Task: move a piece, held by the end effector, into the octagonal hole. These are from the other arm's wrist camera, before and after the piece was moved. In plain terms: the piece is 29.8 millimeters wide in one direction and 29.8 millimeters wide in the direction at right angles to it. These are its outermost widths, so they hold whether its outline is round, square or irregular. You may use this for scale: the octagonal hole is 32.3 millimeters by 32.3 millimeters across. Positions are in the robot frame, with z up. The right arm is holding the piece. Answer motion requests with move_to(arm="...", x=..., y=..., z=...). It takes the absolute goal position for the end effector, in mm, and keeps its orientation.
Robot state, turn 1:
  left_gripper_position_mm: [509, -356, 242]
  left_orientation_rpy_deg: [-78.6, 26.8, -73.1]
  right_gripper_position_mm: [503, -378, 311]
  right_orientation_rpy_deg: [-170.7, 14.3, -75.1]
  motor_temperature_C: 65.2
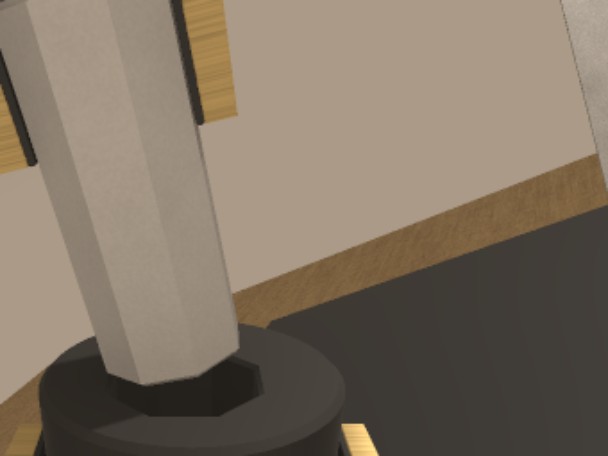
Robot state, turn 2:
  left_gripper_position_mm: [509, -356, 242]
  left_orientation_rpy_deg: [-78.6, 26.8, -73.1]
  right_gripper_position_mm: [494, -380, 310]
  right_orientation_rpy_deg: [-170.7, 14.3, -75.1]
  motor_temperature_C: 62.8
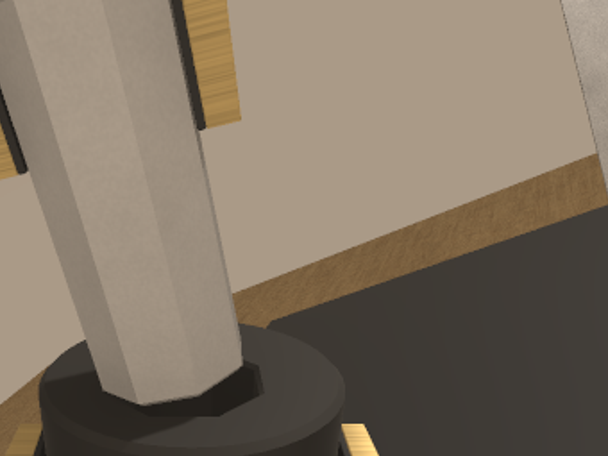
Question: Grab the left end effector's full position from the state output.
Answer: [509, -356, 242]
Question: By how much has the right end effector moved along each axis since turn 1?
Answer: [-9, -2, -1]
